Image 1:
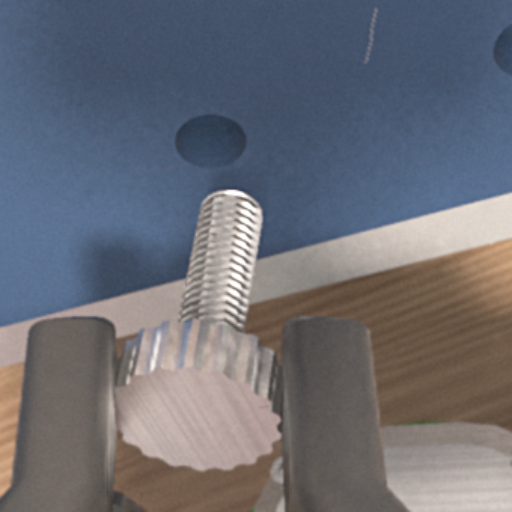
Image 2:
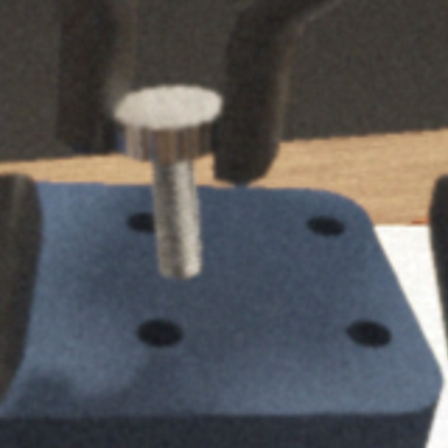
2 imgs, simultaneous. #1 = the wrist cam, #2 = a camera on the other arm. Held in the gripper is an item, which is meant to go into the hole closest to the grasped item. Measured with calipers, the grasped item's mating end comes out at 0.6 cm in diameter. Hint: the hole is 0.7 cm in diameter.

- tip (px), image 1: (231, 211)
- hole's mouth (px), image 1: (210, 141)
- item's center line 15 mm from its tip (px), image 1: (209, 335)
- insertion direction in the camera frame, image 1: [0.00, -0.81, 0.58]
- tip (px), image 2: (180, 269)
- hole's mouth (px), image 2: (159, 333)
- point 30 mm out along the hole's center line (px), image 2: (174, 146)
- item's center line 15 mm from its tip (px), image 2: (173, 171)
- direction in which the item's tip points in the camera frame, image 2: [0.04, 0.87, 0.49]
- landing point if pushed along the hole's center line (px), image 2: (175, 331)
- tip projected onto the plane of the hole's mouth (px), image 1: (230, 131)

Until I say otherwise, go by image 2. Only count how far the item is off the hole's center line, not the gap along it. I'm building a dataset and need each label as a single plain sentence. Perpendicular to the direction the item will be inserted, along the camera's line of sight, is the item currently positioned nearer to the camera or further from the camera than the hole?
It is positioned further from the camera.

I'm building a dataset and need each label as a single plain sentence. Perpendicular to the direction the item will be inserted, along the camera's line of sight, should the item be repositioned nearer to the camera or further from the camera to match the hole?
It should be repositioned nearer to the camera.

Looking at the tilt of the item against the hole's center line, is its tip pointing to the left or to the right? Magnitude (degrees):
7.8 deg right

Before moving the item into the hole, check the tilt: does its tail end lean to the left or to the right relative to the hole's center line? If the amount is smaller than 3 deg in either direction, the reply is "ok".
left

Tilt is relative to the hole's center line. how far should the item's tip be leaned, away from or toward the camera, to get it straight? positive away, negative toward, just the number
+2.2°

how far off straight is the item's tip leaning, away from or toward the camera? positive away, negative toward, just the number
-2.2°

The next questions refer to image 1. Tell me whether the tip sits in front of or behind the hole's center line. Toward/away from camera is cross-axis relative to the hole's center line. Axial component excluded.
in front
